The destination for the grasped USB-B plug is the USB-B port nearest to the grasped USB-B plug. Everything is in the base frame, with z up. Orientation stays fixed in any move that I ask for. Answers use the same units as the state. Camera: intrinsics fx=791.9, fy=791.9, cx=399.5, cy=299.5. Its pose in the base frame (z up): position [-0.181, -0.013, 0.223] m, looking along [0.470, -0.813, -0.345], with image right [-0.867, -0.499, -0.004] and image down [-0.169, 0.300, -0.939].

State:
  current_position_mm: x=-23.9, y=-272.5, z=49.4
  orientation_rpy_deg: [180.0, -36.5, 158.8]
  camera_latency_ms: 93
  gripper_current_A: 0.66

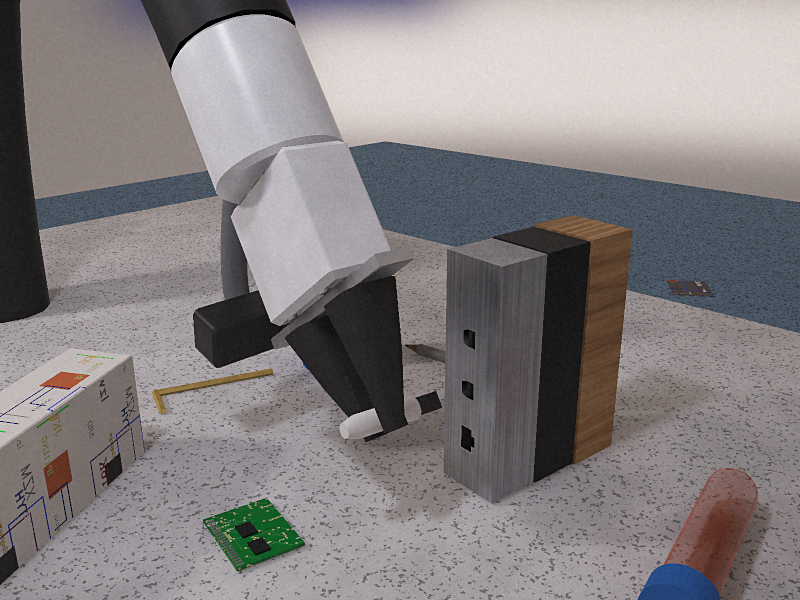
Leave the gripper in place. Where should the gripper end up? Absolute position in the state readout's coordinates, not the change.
x=-23.9, y=-272.5, z=49.4
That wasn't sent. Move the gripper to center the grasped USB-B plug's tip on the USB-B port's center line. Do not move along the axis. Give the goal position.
x=-24.8, y=-272.2, z=49.4
